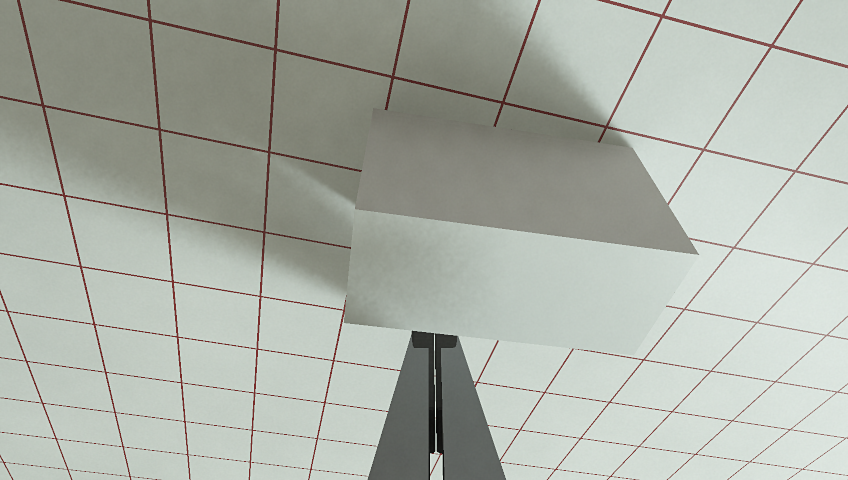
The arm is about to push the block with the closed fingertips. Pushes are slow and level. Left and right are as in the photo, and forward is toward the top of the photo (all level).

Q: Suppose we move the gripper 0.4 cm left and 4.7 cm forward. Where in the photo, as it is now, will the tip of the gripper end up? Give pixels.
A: [419, 196]

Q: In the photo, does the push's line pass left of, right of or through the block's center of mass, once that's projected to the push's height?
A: Left of it

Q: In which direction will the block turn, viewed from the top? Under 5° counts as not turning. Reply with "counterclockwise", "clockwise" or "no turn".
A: clockwise

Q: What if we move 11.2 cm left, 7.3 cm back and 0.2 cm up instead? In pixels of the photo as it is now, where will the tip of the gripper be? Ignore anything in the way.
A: [119, 474]
